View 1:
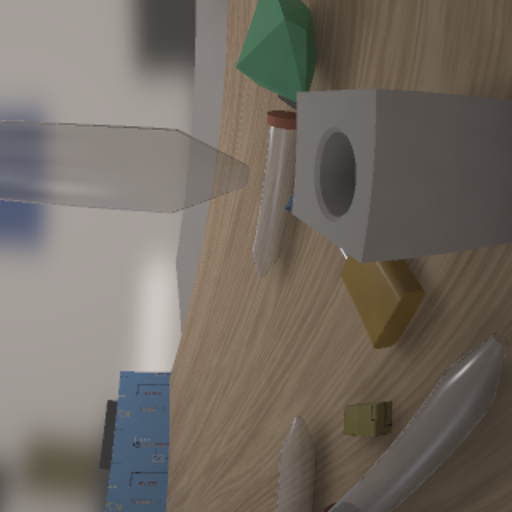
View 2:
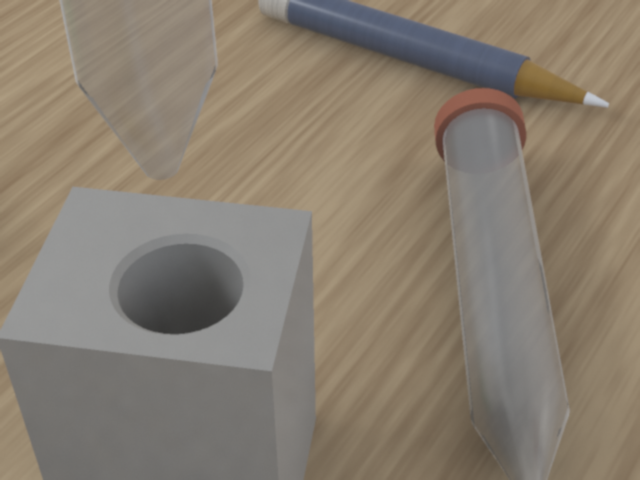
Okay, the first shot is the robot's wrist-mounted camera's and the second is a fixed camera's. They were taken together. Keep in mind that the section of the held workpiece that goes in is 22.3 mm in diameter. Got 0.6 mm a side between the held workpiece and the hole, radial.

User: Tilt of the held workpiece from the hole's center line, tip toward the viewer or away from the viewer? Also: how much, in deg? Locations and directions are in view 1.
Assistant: Toward, 1 degree

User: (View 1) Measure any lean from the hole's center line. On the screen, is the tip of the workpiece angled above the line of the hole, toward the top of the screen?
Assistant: No

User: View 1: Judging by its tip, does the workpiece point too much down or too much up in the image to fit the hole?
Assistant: down

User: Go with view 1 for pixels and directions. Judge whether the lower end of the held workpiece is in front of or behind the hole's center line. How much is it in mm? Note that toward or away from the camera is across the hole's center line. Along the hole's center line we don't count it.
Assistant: Behind, 0.4 mm
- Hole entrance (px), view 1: [333, 174]
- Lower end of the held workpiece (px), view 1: [246, 175]
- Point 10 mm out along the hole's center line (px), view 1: [303, 174]
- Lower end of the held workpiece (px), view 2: [161, 169]
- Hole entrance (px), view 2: [179, 282]
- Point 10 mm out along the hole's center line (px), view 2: [174, 243]
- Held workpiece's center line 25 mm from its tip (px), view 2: [142, 38]
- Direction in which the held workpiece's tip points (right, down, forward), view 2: [0.02, 0.77, 0.64]
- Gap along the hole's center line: 27.1 mm
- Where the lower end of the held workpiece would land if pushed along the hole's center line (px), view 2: [177, 282]
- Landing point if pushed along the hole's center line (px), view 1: [332, 174]
